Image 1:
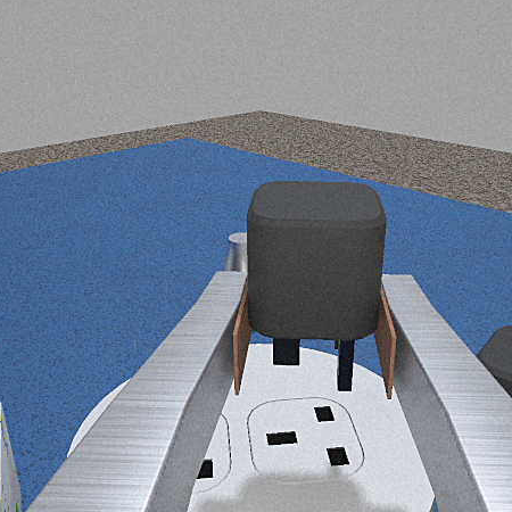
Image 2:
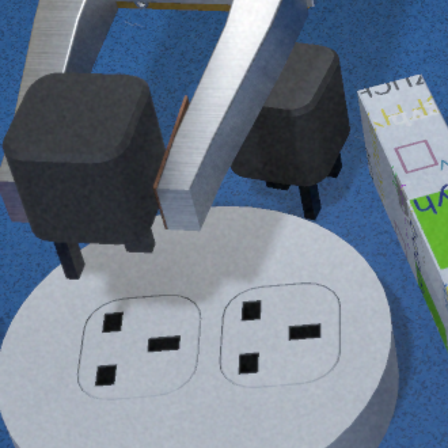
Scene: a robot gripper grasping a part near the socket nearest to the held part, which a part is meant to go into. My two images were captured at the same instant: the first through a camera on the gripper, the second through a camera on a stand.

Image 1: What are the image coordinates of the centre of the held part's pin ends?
(310, 363)
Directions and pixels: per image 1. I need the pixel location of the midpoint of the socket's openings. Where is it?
(303, 436)
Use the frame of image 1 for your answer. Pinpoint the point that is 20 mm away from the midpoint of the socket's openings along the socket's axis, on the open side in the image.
(304, 387)
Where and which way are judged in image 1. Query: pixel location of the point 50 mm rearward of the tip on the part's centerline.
(315, 208)
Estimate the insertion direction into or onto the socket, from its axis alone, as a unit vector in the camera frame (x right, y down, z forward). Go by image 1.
[-0.01, 0.92, 0.40]
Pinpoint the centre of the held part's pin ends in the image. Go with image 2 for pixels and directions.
(117, 247)
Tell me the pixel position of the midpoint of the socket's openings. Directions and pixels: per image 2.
(139, 345)
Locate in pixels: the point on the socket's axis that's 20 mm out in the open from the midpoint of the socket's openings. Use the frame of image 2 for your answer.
(125, 301)
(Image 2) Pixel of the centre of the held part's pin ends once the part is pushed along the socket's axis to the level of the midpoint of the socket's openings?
(141, 326)
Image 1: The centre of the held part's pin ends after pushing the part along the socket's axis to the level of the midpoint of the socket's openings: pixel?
(308, 452)
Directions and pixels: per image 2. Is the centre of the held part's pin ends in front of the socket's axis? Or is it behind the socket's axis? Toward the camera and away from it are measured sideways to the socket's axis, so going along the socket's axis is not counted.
behind
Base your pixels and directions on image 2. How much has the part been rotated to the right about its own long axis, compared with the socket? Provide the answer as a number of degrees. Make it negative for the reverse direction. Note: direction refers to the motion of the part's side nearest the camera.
-11
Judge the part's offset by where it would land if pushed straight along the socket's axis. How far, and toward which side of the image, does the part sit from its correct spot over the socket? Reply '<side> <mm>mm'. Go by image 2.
right 2.2mm
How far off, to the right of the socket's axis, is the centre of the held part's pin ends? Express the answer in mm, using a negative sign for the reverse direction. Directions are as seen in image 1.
1.7
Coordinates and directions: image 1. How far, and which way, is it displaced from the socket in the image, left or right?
1.7 mm right
